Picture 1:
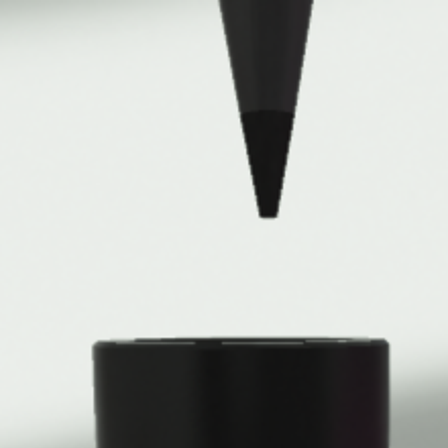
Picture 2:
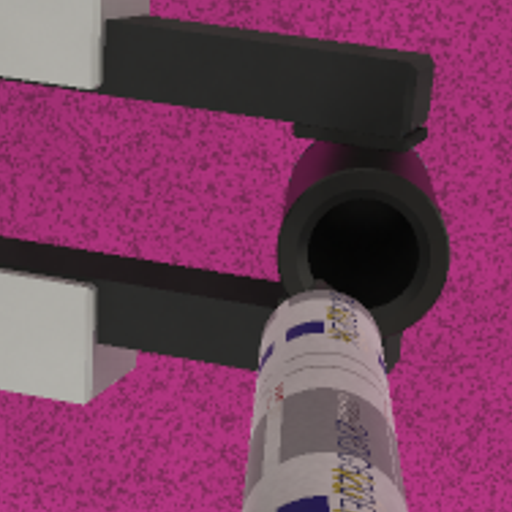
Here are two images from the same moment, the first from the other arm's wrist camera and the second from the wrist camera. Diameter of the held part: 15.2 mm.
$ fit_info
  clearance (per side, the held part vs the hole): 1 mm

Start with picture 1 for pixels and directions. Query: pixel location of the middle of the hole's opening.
[241, 339]
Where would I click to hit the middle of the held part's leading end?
[268, 217]
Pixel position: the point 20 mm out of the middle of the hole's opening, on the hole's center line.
[238, 108]
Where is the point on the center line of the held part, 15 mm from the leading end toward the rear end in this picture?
[266, 27]
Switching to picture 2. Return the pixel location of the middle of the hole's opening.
[363, 257]
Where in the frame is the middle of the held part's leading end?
[320, 284]
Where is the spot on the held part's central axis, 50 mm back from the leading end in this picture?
[322, 393]
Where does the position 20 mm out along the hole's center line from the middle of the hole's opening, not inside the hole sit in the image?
[365, 290]
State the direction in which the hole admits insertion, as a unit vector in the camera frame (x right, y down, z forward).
[-0.03, -0.42, 0.91]
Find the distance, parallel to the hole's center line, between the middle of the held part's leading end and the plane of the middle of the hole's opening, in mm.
10.2 mm
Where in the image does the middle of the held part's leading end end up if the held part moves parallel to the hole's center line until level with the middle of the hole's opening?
[321, 267]
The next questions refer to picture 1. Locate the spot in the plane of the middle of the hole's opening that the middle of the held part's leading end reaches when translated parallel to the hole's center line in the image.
[269, 341]
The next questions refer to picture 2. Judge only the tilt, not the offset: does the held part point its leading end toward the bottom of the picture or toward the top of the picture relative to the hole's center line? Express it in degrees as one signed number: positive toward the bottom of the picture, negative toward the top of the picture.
0
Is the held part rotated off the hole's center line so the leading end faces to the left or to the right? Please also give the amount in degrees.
left, 1°
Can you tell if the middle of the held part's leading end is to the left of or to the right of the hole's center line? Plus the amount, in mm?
left, 6.5 mm
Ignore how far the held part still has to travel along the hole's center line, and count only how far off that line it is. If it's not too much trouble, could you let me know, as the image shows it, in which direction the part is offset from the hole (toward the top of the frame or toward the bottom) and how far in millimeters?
Toward the bottom of the frame, 1.6 mm
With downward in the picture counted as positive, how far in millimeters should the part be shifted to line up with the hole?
-1.6 mm
